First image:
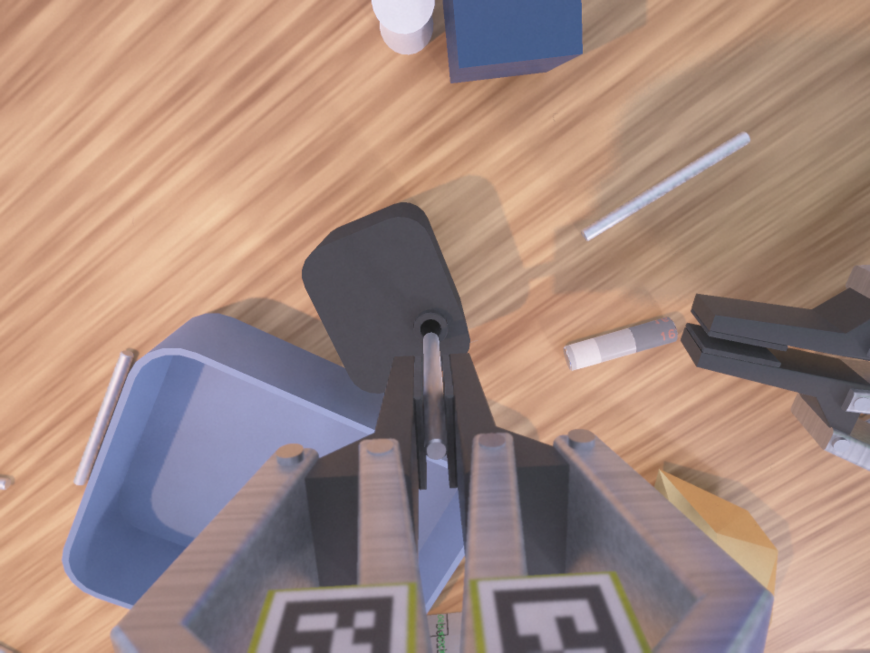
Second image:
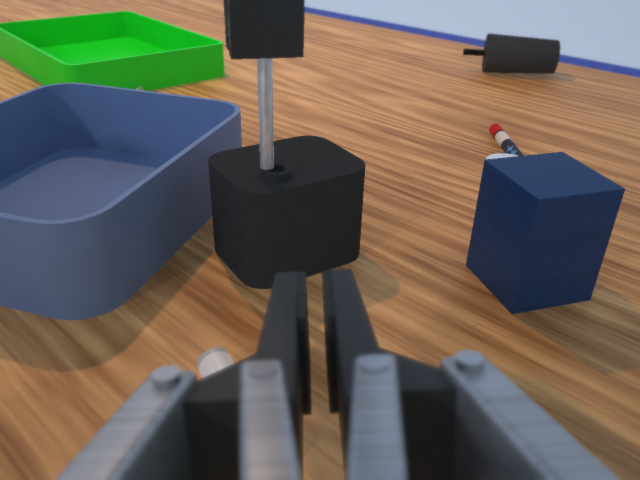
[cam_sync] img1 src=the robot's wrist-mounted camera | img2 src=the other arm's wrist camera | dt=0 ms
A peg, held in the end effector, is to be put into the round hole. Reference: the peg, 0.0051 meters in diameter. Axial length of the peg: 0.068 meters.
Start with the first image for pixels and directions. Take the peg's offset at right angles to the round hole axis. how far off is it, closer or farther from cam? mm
farther, 3.4 mm
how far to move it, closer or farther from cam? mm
closer, 3.4 mm
